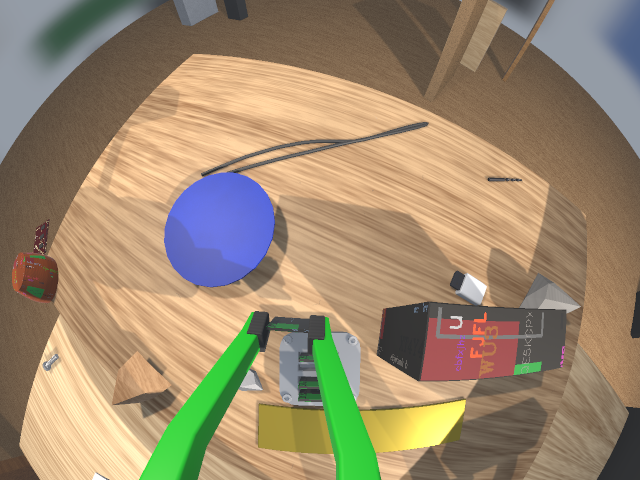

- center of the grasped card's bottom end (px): (292, 319)
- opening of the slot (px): (317, 368)
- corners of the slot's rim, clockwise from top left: (298, 364), (337, 365), (337, 371), (298, 370)
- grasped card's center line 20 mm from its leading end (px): (289, 325)
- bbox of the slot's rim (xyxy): [298, 364, 337, 371]
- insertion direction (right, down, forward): [-0.01, 0.29, 0.96]
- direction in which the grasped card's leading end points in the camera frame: [-0.02, 0.11, 0.99]

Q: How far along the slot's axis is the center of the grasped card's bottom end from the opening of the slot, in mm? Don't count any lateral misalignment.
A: Can't tell exactly when looking along the axis: about 0 to 5 mm. A side view would help.
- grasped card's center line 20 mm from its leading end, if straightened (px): (288, 319)
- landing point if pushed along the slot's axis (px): (292, 319)

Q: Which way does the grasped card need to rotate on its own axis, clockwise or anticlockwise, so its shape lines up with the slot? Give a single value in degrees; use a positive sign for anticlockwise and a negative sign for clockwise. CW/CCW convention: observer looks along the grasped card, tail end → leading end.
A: 2

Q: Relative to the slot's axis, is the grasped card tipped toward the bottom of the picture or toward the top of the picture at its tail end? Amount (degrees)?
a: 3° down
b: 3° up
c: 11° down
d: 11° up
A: c

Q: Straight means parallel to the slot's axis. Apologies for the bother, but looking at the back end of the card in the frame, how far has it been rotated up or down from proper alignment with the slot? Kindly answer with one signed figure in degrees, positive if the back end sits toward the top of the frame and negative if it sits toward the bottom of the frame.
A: -11°

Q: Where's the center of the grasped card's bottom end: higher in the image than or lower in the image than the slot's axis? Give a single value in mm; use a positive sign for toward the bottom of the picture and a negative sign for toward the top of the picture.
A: -34.5
